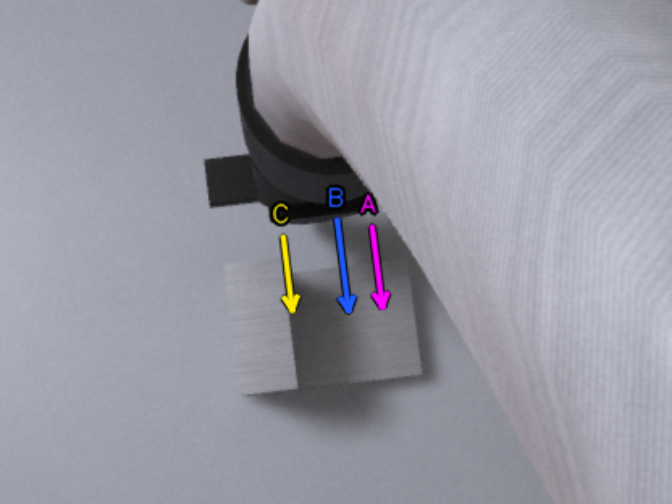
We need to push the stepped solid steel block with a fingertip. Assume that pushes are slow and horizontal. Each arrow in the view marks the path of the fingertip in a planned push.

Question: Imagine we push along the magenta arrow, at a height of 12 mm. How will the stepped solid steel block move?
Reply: It slides, and turns clockwise by about 20° (seen from above).
